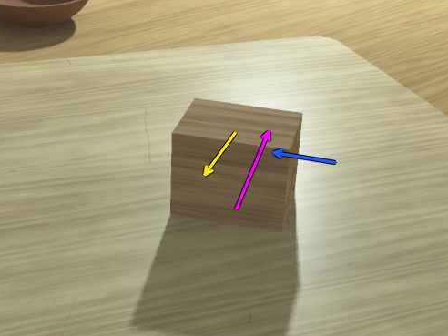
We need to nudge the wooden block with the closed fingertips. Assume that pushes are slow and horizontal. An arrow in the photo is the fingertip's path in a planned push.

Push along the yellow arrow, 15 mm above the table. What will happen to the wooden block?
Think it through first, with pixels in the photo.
The push goes from (235, 132) to (205, 174).
In the photo, it goes mostly down.
The center of mass is at (237, 163). Projected to the push's height, it's at (236, 175).
The push's line passes left of the center of mass.
Pushing down, left of the center of mass, turns it counterclockwise.
Answer: It slides, and turns counterclockwise by about 50° (seen from above).
